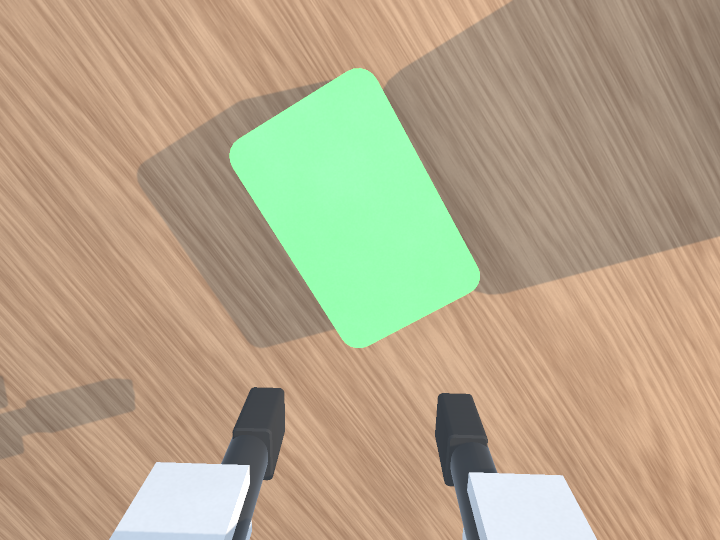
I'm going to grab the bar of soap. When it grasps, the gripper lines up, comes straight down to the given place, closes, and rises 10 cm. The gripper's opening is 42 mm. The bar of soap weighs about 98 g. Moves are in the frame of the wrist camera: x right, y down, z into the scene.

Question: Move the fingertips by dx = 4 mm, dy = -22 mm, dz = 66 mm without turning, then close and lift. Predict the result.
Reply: It slips out as the fingers close.
